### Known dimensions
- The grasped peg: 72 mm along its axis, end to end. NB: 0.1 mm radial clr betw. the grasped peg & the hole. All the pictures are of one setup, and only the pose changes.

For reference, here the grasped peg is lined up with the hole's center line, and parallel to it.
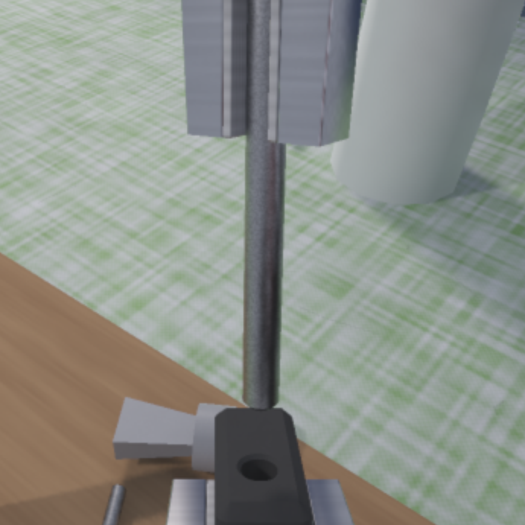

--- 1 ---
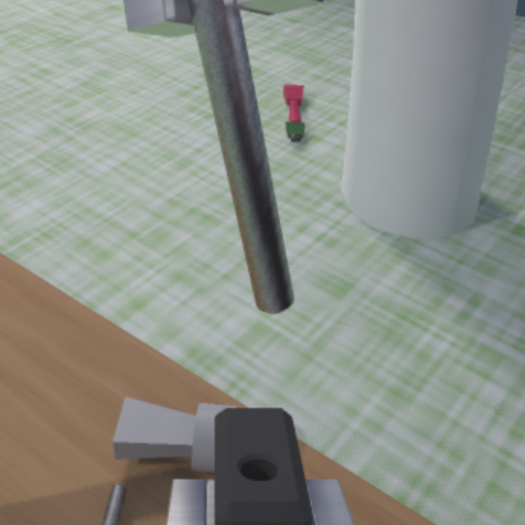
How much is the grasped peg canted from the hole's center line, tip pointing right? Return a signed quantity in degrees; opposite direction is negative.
11

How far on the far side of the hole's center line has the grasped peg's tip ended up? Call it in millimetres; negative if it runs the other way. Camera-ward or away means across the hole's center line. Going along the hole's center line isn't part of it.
-2.0

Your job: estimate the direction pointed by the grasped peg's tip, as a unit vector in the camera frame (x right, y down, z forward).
[0.21, 0.87, 0.45]

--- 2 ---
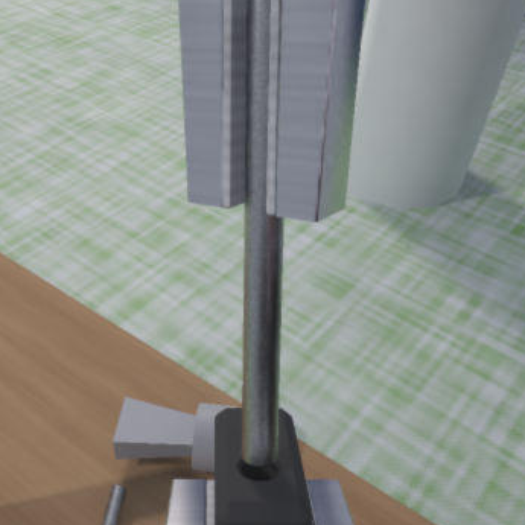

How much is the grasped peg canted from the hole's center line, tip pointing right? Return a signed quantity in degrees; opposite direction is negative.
0

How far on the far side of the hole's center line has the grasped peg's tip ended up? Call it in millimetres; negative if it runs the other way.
0.0

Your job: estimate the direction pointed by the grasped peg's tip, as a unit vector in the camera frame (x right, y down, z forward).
[0.00, 0.97, 0.26]

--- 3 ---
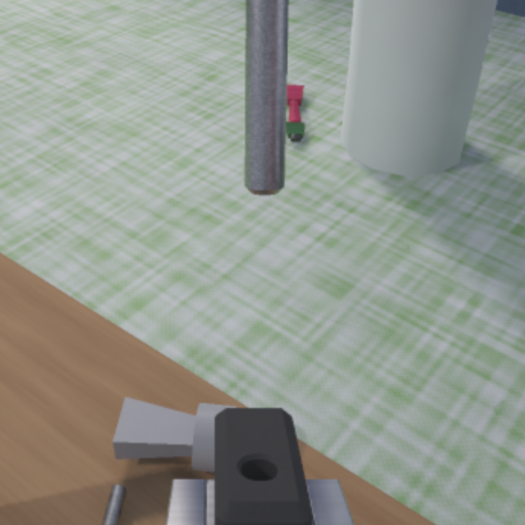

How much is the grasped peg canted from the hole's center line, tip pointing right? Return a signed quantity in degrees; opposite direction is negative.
0

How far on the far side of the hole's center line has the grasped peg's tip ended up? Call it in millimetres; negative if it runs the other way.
-0.1

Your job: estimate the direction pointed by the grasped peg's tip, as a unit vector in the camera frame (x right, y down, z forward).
[0.01, 0.97, 0.25]

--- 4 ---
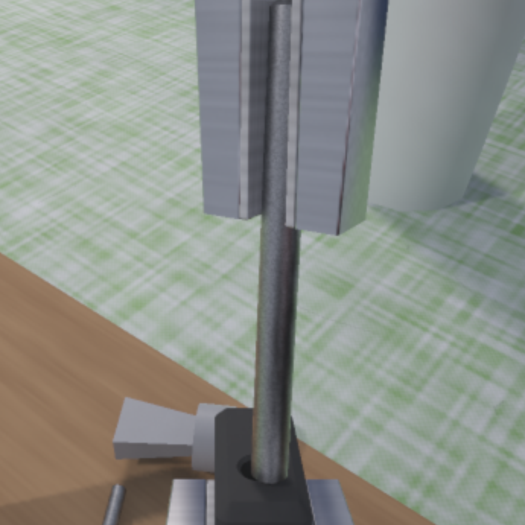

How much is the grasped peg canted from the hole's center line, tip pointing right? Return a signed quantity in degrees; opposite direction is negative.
-1

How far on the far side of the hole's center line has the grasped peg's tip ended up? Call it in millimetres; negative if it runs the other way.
-2.8

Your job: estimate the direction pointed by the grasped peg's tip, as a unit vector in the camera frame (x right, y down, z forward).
[-0.02, 0.97, 0.25]

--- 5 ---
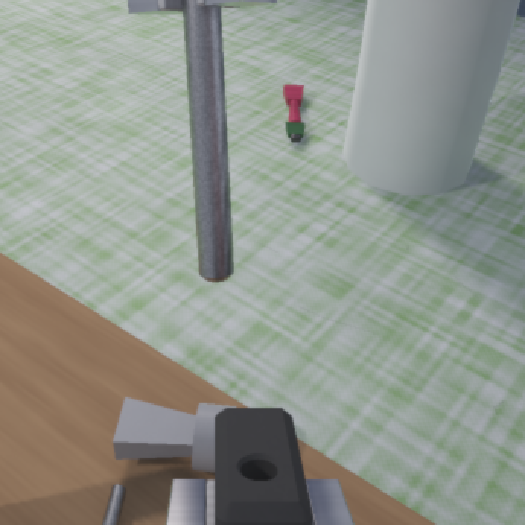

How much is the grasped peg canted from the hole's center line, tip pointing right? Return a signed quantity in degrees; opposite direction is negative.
3

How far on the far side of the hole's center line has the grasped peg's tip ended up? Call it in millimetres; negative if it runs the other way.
8.6

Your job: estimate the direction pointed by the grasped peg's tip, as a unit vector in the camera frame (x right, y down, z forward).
[0.06, 0.98, 0.21]

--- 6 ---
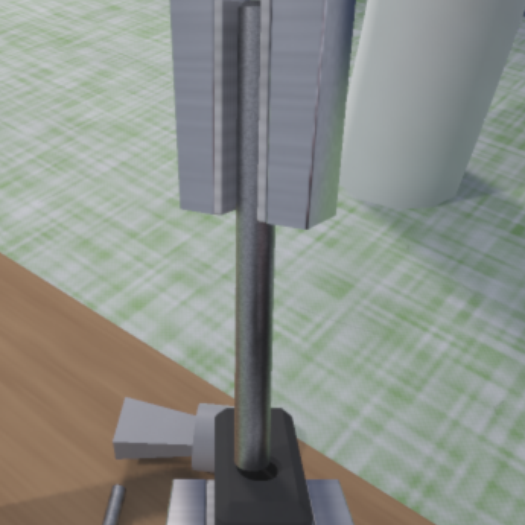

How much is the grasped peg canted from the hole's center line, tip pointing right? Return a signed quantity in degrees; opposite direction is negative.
0

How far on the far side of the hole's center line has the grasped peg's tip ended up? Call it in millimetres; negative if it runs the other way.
0.2

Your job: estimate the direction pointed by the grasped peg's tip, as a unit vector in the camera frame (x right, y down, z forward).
[0.00, 0.97, 0.26]

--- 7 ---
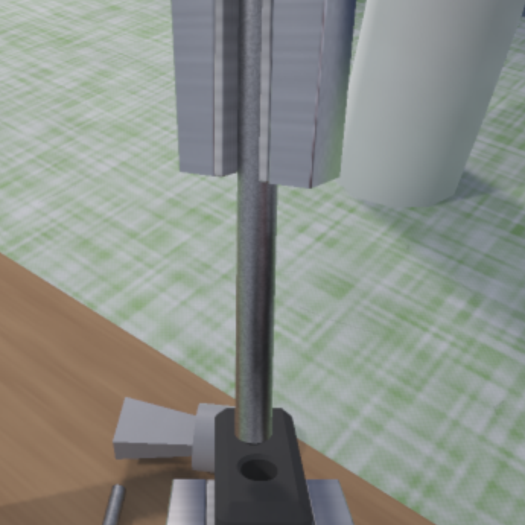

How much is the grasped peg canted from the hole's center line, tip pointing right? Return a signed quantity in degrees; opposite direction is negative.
0

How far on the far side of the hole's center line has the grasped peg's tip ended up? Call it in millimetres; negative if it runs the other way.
-1.2

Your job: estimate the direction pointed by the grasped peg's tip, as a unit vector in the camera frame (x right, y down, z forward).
[0.00, 0.97, 0.26]
